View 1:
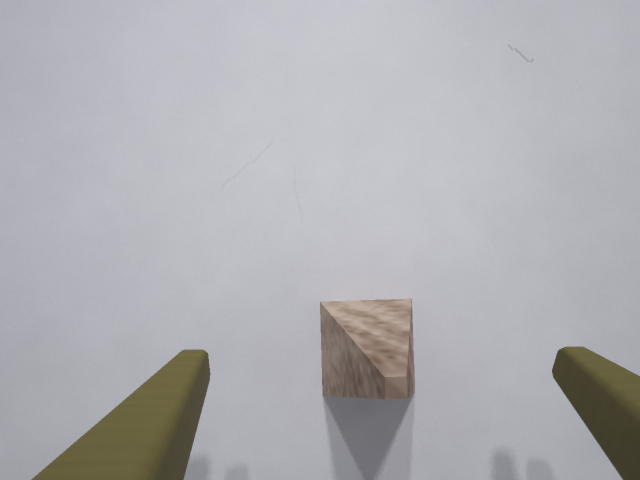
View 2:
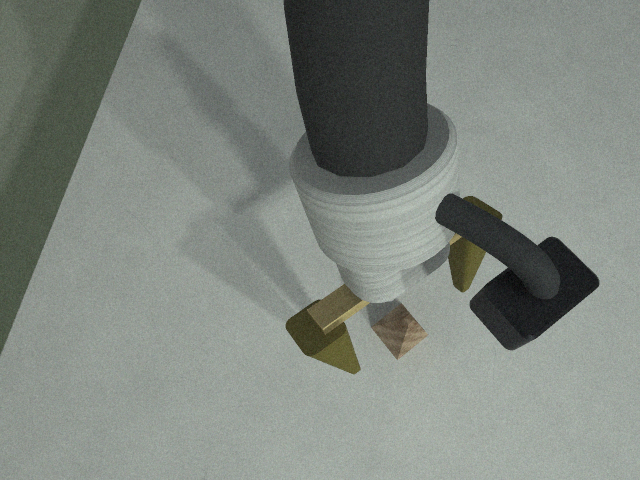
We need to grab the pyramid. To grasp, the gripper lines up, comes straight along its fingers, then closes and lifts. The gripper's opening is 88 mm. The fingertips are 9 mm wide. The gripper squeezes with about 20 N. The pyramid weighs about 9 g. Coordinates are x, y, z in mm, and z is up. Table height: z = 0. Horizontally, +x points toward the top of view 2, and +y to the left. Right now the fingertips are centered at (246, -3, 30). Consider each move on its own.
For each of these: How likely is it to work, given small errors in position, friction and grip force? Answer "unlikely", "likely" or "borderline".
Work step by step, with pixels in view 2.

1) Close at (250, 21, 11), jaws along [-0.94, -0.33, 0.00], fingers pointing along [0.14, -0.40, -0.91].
Open fingertips: (349, 270) and (394, 385)
Their height above the table: 11 mm
Way in: clear.
Between the pads: nothing. They close 2 mm short of it.
Answer: unlikely

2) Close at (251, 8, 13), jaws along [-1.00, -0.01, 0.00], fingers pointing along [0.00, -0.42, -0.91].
Open fingertips: (384, 265) and (392, 387)
Their height above the table: 13 mm
Way in: clear.
The fingers overlap it by 11 mm from their tips.
They meet a corner or a slope.
That's too steep for friction to hold.
Answer: unlikely

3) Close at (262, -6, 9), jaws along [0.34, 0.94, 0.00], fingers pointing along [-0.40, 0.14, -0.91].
Open fingertips: (349, 290) and (465, 329)
Their height above the table: 9 mm
Way in: clear.
The fingers overlap it by 7 mm from their tips.
They meet a corner or a slope.
That's too steep for friction to hold.
Answer: unlikely

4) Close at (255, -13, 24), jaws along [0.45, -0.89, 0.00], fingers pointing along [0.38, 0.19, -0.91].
Open fingertips: (364, 343) and (473, 287)
Their height above the table: 24 mm
Way in: clear.
The fingers overlap it by 17 mm from their tips.
Width at the pads: 15 mm
Once gripped, the pads press on it about 20° from head-on.
Weight: about 9 g
Center of mass: (402, 327)
The pads can hold that.
Answer: likely

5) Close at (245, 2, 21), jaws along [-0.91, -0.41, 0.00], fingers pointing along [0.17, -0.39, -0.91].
Open fingertips: (370, 275) and (430, 390)
Their height above the table: 21 mm
Way in: clear.
The fingers overlap it by 12 mm from their tips.
Width at the pads: 18 mm
Once gripped, the pads press on it about 25° from head-on.
Weight: about 9 g
Center of mass: (402, 327)
The pads can hold that.
Answer: likely
